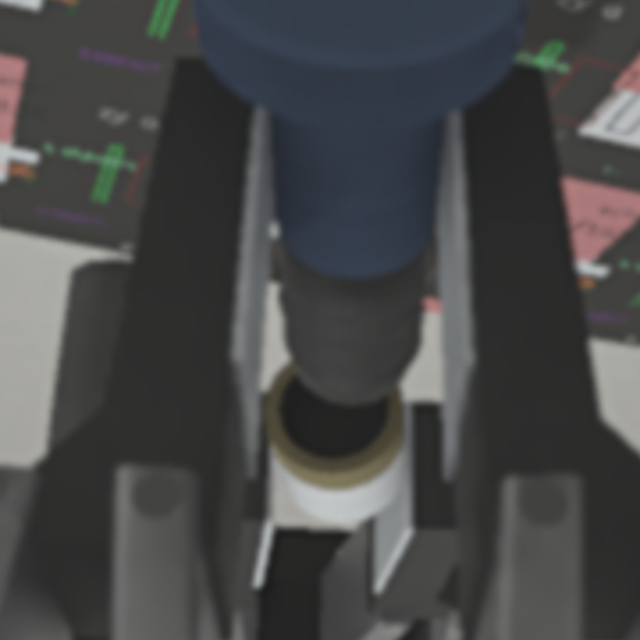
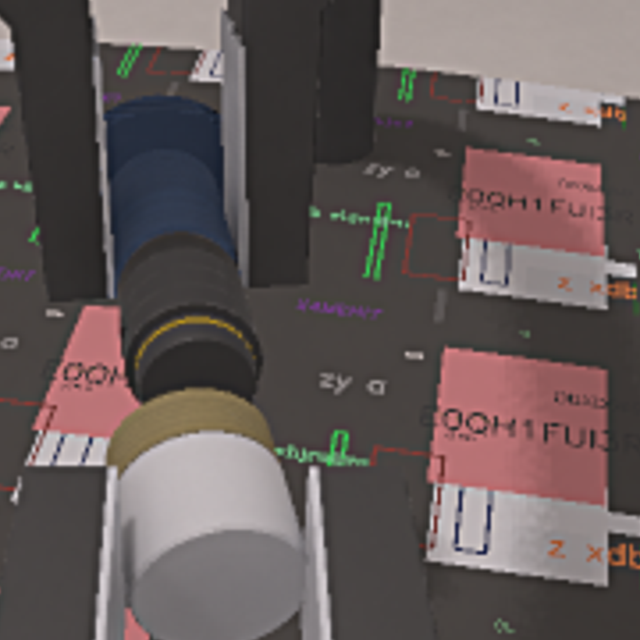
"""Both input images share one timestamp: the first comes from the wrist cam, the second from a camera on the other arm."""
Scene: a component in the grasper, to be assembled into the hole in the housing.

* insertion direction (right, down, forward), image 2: [0.17, 0.71, -0.68]
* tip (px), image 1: (352, 357)
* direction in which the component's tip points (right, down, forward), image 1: [-0.02, 0.69, 0.72]
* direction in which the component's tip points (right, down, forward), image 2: [0.11, 0.61, -0.78]
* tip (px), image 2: (198, 390)
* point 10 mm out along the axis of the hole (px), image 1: (329, 381)
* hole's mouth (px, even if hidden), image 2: (188, 454)
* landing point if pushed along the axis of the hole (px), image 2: (216, 460)

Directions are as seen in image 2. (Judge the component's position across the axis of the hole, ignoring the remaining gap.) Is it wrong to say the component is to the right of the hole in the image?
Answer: No
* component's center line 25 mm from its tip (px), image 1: (354, 250)

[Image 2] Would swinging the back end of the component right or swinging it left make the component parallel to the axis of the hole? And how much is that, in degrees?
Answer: 2° left

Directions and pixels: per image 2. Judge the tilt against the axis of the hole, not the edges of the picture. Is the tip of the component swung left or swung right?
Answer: It's swung left.
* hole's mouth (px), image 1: (333, 407)
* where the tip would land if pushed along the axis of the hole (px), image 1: (357, 397)
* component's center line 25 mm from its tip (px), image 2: (182, 305)
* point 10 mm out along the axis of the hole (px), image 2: (177, 404)
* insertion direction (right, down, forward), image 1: [0.05, 0.58, 0.81]
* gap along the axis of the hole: 14.5 mm

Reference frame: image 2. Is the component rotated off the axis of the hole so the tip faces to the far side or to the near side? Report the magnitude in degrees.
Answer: 9° to the near side

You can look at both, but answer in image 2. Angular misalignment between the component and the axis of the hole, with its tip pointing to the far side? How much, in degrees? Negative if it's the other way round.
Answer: -9

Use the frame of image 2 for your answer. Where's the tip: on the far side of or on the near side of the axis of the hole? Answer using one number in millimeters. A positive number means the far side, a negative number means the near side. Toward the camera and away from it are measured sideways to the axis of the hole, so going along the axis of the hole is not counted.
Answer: 2.3

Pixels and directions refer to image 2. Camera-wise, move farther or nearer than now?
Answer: Nearer

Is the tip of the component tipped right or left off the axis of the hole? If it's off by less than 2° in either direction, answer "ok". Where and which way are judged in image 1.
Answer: left

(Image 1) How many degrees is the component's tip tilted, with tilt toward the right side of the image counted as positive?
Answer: -5°

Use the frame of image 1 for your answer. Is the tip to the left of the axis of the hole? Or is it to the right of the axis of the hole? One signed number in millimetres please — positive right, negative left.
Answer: 3.9

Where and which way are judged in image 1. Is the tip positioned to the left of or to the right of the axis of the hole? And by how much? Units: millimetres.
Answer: 3.9 mm right
